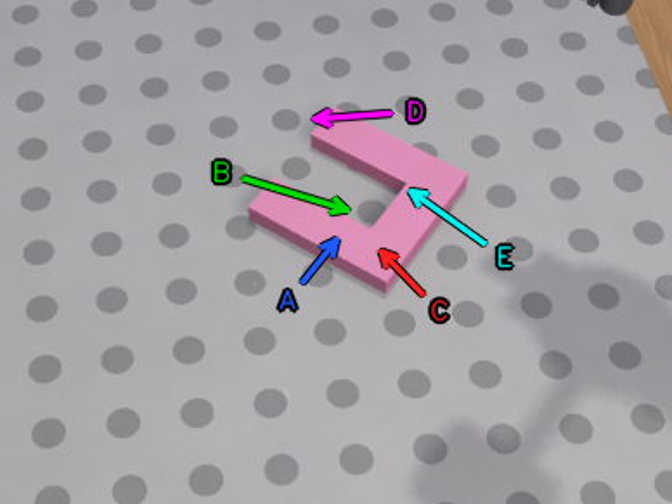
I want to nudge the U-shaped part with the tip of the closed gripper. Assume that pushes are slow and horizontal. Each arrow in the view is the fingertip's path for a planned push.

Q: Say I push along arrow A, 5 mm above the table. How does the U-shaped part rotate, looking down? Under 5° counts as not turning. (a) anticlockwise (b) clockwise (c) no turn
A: c
